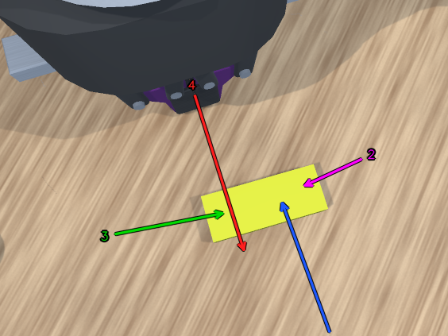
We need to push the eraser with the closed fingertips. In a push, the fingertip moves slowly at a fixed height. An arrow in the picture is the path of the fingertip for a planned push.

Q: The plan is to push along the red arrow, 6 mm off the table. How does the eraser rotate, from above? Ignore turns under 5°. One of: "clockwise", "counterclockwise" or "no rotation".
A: counterclockwise

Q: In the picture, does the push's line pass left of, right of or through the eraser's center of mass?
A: Left of it

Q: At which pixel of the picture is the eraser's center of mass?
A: (263, 204)

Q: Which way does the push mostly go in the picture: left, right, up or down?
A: down

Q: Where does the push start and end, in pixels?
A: From (195, 95) to (243, 249)
